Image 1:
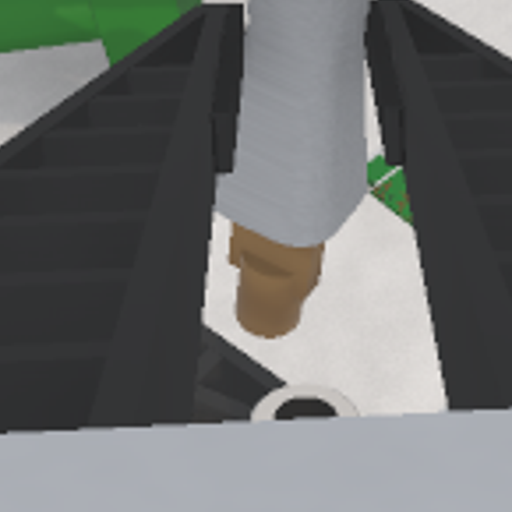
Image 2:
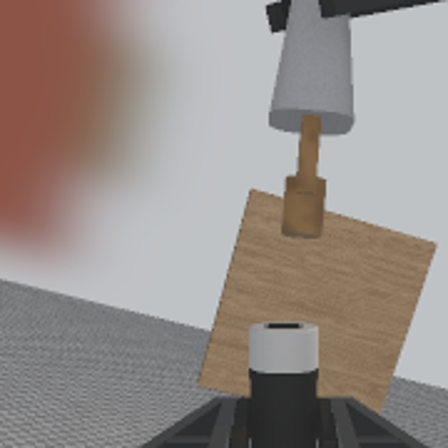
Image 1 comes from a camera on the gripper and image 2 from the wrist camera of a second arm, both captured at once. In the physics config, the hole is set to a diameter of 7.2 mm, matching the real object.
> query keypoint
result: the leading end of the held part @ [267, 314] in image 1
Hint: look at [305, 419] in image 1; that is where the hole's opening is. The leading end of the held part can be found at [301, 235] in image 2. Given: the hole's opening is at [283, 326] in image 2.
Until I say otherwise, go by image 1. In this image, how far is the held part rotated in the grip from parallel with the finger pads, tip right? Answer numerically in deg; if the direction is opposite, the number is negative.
-8

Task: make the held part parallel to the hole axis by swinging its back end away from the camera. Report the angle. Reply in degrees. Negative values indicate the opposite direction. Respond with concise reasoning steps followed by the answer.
If it were straight, the held part would be seen about 50° from end-on
It's seen about 42° from end-on
Its back end leans 50 - 42 = 8° towards the camera, so its tip points away from the camera
Final answer: 8

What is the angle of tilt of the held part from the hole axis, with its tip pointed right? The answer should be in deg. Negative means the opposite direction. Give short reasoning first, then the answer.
Tip at [267, 314]
30 mm back along its center line: [297, 97]
If it were straight, that would be at [269, 68]
The difference has a component of 28.0 px right
At about 10.77 px/mm, that's 28.0 / 10.77 = 2.6 mm
Its back end leans asin(2.6 / 30) = 5° that way, so its tip points left
Final answer: -5
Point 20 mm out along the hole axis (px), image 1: [309, 275]
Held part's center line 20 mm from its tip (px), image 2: [311, 113]
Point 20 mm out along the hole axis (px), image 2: [283, 208]
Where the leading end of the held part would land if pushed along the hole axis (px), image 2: [301, 328]
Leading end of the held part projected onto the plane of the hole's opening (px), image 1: [266, 425]

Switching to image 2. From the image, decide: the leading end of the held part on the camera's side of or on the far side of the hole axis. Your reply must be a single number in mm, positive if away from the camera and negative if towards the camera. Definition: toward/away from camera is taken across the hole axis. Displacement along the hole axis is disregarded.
-3.1

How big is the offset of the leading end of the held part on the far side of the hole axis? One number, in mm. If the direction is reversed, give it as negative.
-3.1
